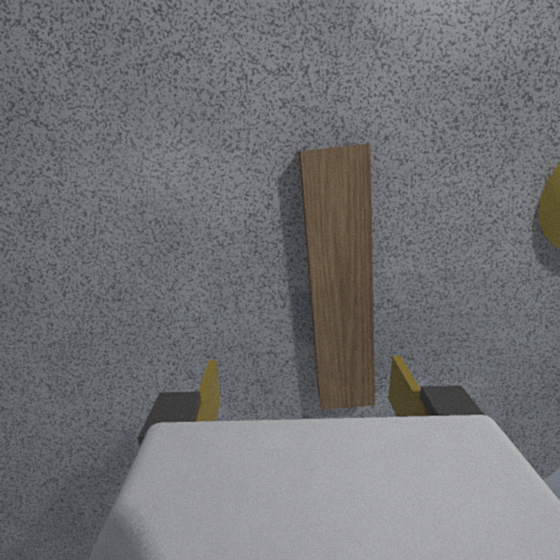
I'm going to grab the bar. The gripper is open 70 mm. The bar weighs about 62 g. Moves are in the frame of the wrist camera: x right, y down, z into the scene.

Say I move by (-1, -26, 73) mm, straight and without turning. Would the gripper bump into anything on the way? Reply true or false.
true

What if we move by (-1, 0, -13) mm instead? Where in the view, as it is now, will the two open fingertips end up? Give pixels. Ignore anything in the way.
(209, 390) and (397, 386)

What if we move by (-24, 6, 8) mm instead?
(166, 389) and (329, 385)

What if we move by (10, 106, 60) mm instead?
(254, 535) and (375, 532)

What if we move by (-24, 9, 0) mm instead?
(160, 403) and (331, 399)

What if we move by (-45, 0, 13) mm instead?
(122, 372) and (280, 368)

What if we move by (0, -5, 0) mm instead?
(218, 367) and (389, 363)
